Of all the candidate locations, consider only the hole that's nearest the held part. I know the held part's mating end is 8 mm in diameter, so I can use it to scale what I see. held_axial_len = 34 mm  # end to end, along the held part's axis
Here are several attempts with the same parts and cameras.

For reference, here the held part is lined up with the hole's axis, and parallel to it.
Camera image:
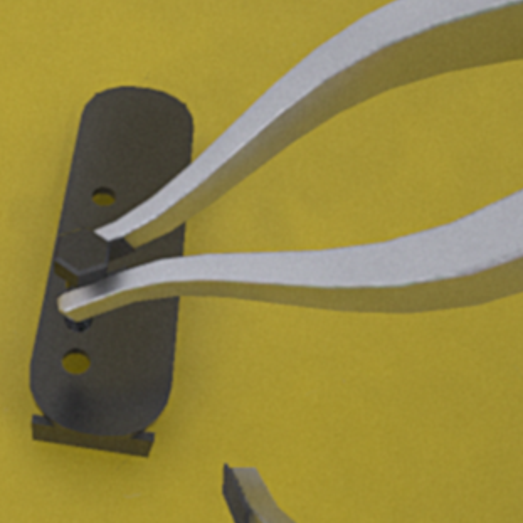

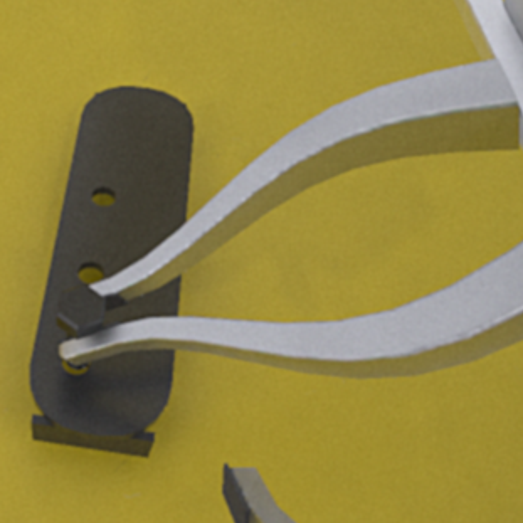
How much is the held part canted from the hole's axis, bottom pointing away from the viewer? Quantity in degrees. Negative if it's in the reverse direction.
2
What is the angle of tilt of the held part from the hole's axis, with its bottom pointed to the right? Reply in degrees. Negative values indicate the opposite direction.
0
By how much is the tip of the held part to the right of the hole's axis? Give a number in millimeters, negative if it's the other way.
0.4

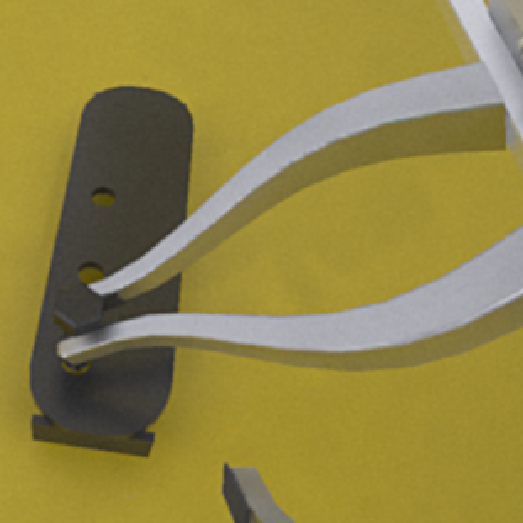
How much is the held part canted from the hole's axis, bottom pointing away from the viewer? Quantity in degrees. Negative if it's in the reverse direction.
0
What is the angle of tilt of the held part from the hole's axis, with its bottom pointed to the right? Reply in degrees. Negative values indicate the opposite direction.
0
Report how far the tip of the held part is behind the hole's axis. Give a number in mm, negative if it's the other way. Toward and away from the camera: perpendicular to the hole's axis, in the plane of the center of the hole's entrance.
0.2
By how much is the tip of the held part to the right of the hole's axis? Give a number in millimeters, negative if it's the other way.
0.0
